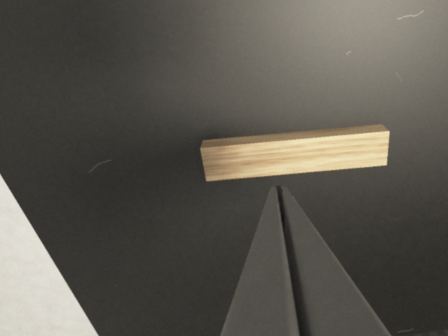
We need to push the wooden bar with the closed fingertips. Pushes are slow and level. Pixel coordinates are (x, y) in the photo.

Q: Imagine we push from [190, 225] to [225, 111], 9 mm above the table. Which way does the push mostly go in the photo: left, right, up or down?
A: up

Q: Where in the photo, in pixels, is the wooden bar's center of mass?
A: [294, 152]

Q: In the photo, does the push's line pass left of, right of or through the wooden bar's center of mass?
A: Left of it

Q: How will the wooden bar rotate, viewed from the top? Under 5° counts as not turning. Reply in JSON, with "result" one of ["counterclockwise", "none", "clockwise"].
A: {"result": "clockwise"}
